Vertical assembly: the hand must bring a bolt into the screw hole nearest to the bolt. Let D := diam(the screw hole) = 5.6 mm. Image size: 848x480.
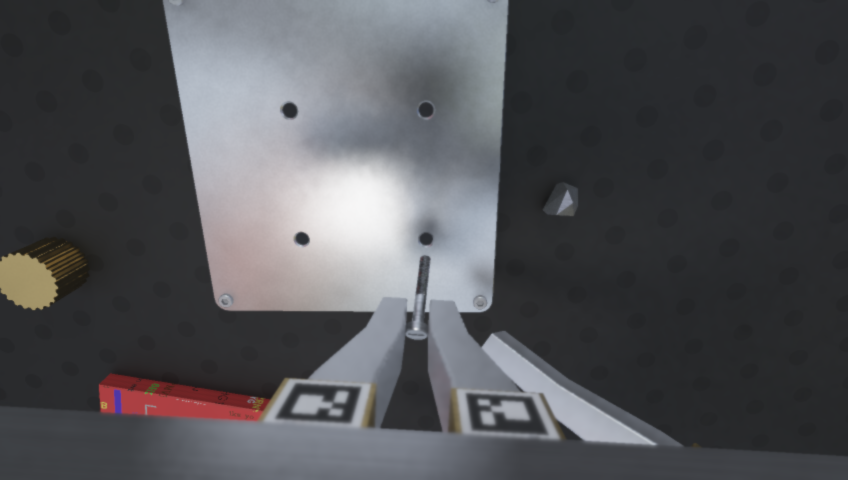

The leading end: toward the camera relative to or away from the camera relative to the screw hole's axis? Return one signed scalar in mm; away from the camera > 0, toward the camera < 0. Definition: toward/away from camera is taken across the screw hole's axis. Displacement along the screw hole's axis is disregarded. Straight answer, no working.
-1.6

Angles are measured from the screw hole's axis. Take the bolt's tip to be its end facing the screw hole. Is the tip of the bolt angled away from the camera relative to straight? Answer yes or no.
no

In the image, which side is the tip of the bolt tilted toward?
Right
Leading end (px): (425, 258)
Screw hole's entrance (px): (426, 239)
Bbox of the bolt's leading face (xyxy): [419, 254, 431, 261]
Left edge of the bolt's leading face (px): (419, 257)
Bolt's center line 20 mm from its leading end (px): (419, 306)
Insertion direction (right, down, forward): [0.03, -0.35, 0.94]
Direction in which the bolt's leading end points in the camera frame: [0.11, -0.79, 0.60]
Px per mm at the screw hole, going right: 2.5
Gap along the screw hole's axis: 23.7 mm
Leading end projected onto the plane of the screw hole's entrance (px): (426, 236)
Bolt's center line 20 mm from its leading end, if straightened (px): (424, 281)
